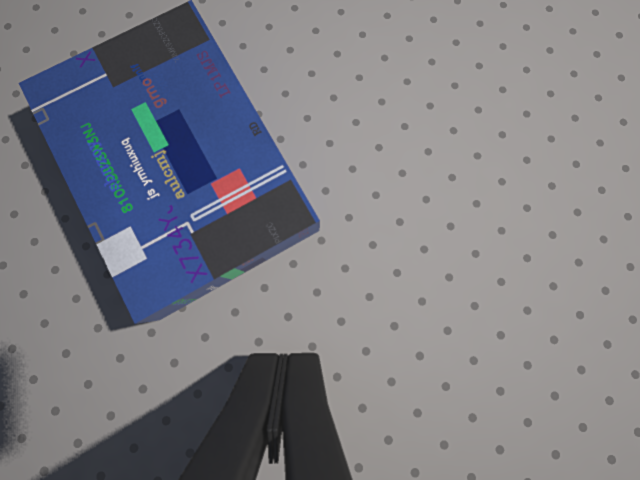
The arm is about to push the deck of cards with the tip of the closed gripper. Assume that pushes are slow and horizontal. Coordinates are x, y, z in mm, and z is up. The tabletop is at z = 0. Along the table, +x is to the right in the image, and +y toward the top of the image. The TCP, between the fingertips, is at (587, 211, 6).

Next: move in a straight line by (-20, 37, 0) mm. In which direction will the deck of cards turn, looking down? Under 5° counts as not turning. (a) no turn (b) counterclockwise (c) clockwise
a
